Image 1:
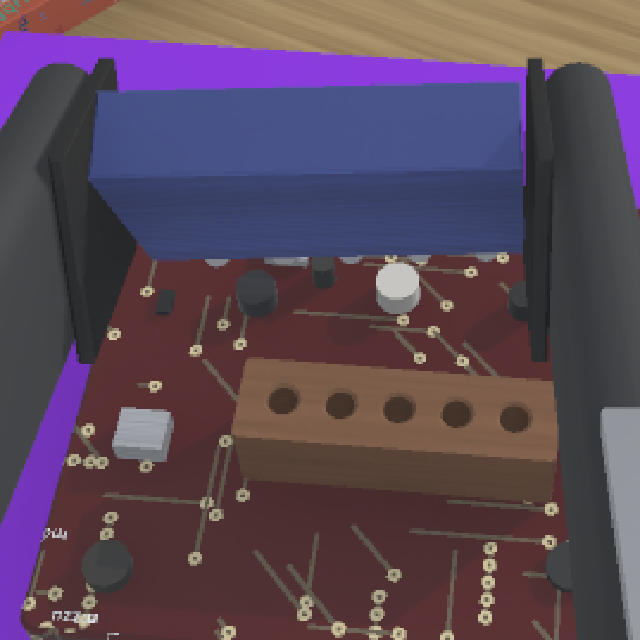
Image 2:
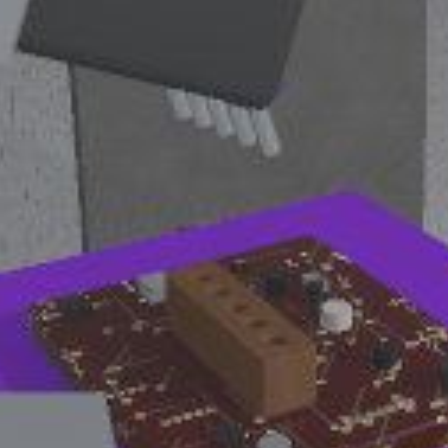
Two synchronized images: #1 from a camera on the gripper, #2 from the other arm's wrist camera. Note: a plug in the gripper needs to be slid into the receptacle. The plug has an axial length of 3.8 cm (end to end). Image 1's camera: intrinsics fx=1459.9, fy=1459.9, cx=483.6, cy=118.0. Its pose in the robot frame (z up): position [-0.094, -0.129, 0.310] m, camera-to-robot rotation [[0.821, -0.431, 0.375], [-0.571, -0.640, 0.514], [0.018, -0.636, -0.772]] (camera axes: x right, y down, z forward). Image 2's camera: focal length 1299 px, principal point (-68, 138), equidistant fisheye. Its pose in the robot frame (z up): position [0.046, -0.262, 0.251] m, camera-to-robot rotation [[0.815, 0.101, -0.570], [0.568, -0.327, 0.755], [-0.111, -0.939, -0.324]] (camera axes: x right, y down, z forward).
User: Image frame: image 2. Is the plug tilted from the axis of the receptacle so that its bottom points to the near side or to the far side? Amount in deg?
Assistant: Far side, 6.6°

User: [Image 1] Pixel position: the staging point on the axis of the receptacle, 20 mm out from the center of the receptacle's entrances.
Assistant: (393, 332)

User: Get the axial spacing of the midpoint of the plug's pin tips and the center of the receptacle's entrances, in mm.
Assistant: 35.6 mm

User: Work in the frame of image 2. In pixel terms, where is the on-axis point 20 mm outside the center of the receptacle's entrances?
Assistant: (234, 215)

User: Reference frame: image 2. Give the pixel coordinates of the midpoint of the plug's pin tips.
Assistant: (226, 132)

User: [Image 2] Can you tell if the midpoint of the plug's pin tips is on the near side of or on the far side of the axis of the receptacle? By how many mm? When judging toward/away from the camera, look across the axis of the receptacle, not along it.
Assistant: Far side, 4.7 mm

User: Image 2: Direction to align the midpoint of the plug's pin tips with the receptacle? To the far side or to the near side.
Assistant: Near side

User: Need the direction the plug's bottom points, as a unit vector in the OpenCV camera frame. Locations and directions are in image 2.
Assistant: [0.39, 0.85, 0.35]

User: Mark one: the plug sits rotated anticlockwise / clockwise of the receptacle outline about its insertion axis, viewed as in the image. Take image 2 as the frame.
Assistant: anticlockwise

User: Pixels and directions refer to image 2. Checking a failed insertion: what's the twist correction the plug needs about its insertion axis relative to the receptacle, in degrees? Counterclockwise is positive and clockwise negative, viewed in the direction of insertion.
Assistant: -5.0°

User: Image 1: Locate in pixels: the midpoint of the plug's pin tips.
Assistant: (351, 251)

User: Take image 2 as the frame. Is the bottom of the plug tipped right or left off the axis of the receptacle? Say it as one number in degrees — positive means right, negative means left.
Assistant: 15.5

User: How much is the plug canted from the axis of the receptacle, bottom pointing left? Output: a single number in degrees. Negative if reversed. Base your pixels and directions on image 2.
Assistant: -15.5

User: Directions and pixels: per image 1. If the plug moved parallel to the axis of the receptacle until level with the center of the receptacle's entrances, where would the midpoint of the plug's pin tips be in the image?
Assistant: (365, 397)

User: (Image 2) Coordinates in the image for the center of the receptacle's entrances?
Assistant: (236, 306)

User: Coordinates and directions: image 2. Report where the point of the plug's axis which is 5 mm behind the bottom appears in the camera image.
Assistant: (218, 110)

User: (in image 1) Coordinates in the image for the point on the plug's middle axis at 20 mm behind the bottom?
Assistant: (330, 194)

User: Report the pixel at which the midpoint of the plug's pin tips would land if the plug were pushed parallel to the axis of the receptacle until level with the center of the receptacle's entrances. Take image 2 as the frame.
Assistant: (231, 296)

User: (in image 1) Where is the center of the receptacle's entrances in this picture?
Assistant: (397, 408)
